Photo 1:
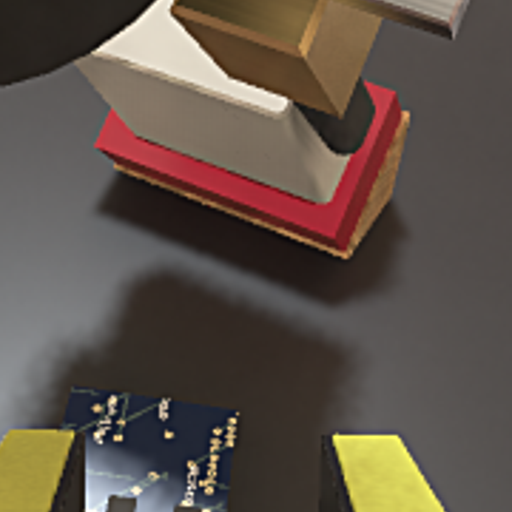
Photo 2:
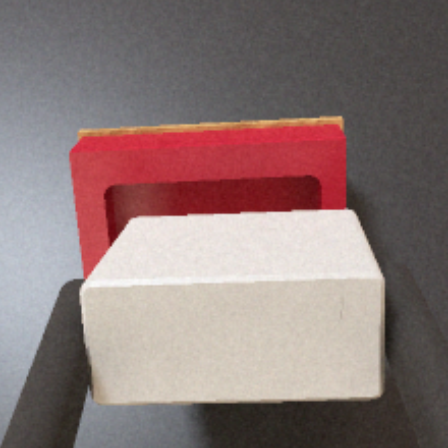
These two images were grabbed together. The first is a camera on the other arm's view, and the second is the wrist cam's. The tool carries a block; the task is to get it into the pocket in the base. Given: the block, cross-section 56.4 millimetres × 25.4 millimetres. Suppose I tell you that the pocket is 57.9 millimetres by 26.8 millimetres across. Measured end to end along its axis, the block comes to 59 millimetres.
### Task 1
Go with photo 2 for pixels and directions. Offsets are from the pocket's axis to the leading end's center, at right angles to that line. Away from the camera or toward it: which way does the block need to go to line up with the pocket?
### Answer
toward
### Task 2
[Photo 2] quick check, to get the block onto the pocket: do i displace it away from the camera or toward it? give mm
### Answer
toward the camera, 2.5 mm
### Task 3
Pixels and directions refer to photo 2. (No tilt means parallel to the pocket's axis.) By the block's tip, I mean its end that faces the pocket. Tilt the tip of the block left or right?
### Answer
Left
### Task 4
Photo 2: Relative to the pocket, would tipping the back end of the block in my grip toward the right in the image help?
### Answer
Yes
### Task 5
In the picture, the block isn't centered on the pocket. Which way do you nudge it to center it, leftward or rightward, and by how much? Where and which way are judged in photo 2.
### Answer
Leftward, 8.0 mm
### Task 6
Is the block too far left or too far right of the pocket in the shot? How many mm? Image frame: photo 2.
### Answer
Right, 8.0 mm
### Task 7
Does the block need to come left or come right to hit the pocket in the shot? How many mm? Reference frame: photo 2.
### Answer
Left, 8.0 mm
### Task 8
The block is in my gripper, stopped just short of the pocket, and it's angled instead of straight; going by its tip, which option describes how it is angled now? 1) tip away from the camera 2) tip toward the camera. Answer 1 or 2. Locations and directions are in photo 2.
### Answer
1
